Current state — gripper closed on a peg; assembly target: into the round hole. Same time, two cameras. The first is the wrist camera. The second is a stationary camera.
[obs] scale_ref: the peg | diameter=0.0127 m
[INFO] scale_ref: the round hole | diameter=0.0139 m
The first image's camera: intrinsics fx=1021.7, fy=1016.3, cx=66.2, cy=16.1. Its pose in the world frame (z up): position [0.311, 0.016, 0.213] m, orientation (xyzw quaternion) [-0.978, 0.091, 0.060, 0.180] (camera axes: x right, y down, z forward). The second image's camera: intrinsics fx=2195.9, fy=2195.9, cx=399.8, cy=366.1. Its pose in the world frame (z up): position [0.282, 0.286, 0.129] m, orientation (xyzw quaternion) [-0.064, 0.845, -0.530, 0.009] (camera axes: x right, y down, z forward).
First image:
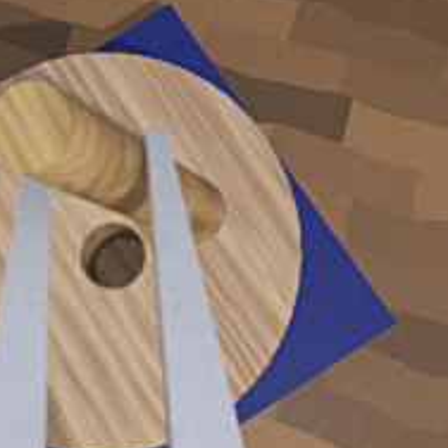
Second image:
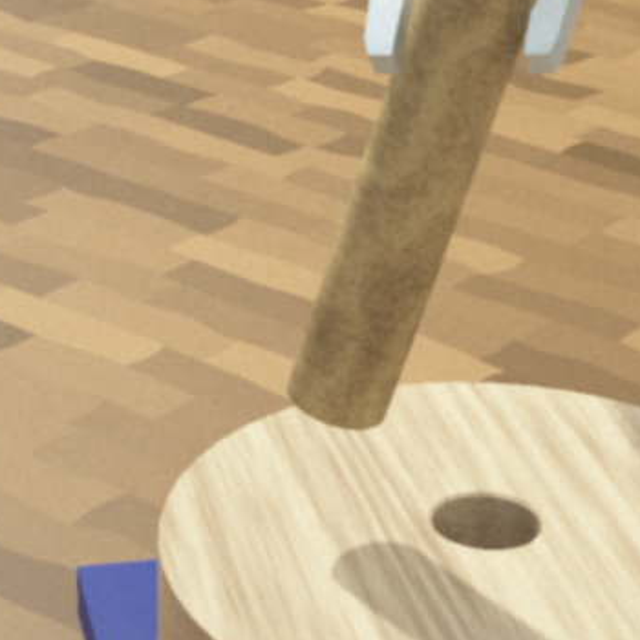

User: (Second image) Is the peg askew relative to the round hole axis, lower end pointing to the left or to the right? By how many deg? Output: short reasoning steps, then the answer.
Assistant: Lower end at (336,399)
50 mm back along its center line: (466,30)
If it were straight, that would be at (354,1)
The difference has a component of 113.6 px to the right
At about 8.99 px/mm, that's 113.6 / 8.99 = 12.6 mm
Its top leans asin(12.6 / 50) = 15° that way, so its lower end points to the left
Answer: left, 15 degrees
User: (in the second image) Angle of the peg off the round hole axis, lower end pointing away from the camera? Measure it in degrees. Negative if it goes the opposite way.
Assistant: 4
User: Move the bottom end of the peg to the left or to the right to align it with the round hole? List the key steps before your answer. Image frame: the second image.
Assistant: Lower end at (336,399), round hole at (486,520)
Gap along the axis ≈ 16.4 mm
Pushed straight in, it lands at (331,517)
Its miss has a component of 155.4 px to the left
Scale that way ≈ 7.98 px/mm
Offset = 155.4 / 7.98 = 19.5 mm
Answer: right
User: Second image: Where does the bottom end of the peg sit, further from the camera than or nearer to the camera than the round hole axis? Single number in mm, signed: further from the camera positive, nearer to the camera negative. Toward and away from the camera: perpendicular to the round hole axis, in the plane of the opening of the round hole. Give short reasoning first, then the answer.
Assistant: Lower end at (336,399), round hole at (486,520)
Gap along the axis ≈ 16.4 mm
Pushed straight in, it lands at (331,517)
Its miss has a component of 6.9 px nearer to the camera
Scale that way ≈ 3.99 px/mm
Offset = 6.9 / 3.99 = 1.7 mm
Answer: -1.7
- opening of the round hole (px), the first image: (112,254)
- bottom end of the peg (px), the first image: (195,210)
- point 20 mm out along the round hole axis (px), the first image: (101,242)
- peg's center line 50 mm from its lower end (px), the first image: (101,163)
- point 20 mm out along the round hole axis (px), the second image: (498,377)
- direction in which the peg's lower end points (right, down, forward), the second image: [-0.30, 0.82, 0.48]
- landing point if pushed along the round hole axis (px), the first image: (198,223)
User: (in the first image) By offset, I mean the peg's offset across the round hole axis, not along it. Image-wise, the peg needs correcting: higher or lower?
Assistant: Lower
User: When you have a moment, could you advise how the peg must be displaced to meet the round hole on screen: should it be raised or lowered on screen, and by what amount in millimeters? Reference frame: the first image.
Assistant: Lowered, 6.4 mm
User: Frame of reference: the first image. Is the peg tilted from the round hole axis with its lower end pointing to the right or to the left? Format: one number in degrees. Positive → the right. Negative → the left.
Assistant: 15
